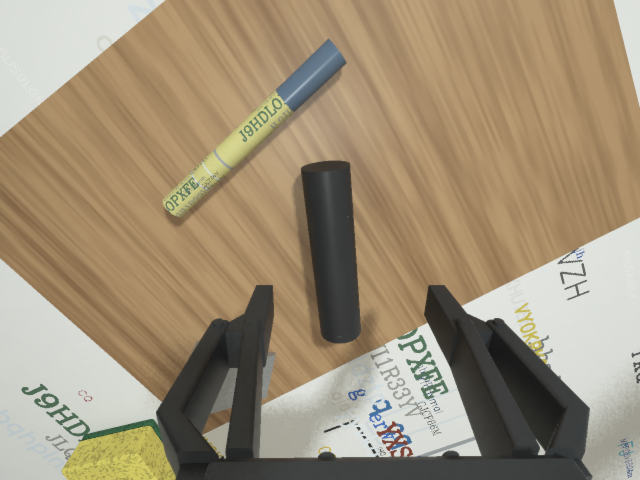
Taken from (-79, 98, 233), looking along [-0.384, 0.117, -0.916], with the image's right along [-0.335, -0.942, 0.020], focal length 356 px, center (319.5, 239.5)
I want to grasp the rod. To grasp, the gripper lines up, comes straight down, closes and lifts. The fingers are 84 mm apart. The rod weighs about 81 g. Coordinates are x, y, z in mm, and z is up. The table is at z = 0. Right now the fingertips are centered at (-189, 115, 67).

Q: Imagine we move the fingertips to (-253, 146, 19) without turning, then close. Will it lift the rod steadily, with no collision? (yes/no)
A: no

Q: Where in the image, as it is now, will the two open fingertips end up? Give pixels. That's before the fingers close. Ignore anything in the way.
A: (275, 344) and (386, 344)

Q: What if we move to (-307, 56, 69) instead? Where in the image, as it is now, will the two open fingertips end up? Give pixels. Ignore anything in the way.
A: (427, 419) and (555, 418)

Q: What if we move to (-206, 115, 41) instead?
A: (288, 299) and (420, 299)

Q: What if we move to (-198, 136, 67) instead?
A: (246, 323) and (394, 323)

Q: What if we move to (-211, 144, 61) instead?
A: (244, 338) and (384, 338)

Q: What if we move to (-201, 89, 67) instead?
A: (326, 303) and (477, 303)

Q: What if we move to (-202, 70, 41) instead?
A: (355, 271) and (490, 272)

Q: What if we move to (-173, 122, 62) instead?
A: (252, 275) and (405, 275)

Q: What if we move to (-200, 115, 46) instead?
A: (284, 296) and (420, 296)
